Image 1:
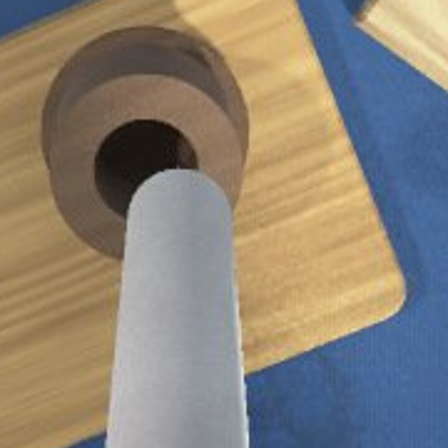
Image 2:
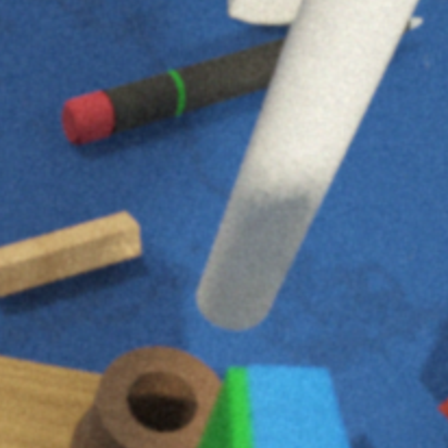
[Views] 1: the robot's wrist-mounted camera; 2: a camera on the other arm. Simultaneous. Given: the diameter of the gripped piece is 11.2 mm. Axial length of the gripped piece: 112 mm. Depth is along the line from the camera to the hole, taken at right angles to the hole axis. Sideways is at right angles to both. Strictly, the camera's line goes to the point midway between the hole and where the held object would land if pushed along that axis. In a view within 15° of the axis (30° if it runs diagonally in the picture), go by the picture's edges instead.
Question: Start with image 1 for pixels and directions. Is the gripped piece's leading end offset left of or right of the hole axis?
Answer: Right

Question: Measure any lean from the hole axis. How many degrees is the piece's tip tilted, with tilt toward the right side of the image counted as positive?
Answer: 2°

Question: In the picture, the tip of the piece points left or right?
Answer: right

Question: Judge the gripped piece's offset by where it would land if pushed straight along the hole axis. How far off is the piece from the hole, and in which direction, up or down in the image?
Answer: 3 mm up

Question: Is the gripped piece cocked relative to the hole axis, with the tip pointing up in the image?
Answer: Yes

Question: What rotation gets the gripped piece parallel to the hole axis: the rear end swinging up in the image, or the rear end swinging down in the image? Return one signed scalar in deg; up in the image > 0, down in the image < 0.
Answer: 2
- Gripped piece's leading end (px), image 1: [179, 218]
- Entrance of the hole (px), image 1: [146, 171]
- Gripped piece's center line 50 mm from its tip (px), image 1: [177, 412]
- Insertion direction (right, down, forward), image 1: [-0.03, -0.40, 0.91]
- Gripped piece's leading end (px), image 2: [233, 299]
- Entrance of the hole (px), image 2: [162, 401]
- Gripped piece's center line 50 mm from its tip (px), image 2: [351, 15]
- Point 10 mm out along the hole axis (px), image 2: [175, 371]
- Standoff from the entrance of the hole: 30 mm
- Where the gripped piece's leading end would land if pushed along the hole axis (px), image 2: [185, 400]
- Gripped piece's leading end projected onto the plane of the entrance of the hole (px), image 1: [173, 150]
